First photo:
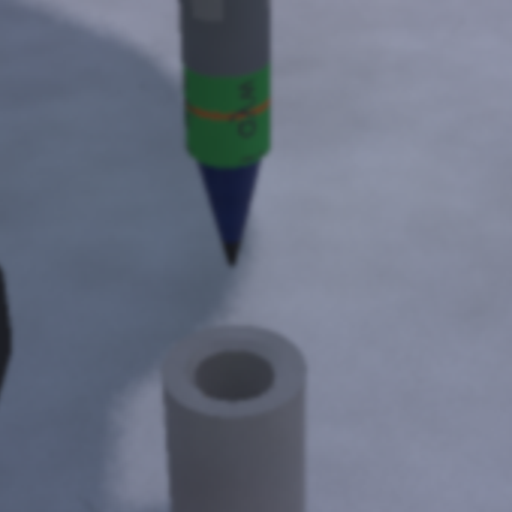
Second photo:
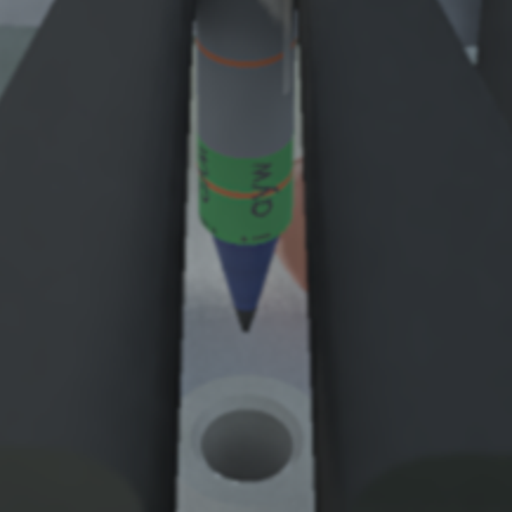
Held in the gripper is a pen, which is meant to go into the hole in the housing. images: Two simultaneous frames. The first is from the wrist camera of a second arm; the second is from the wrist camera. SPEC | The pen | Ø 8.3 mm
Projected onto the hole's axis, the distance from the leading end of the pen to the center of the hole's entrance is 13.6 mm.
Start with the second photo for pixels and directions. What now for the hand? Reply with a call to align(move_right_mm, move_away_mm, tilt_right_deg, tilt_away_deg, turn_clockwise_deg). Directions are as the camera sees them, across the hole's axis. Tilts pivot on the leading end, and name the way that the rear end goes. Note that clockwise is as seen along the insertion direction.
align(0.1, -0.1, 0, 0, 0)
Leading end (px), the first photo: [232, 264]
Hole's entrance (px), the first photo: [234, 368]
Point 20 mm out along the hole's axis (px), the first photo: [229, 210]
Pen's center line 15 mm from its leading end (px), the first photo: [228, 134]
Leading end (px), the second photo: [245, 329]
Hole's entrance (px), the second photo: [246, 437]
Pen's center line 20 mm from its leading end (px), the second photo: [245, 155]
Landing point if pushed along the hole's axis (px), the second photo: [245, 437]
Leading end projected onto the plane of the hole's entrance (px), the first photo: [234, 369]
